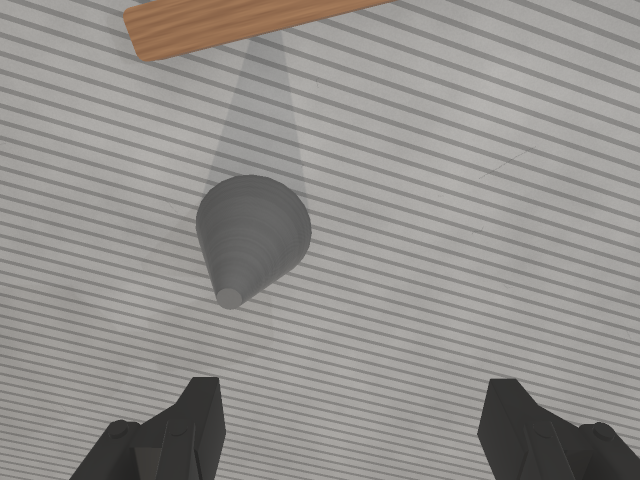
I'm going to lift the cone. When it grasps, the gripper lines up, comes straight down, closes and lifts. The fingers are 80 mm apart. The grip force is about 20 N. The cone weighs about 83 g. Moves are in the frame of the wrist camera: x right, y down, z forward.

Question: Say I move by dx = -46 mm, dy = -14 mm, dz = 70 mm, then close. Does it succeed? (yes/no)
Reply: no

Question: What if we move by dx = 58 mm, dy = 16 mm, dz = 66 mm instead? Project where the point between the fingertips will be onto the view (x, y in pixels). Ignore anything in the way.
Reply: (465, 385)

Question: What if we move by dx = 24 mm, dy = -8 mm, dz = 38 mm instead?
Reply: (404, 349)

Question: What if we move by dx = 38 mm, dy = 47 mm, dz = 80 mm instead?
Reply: (416, 437)

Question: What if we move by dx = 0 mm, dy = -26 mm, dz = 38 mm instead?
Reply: (345, 302)
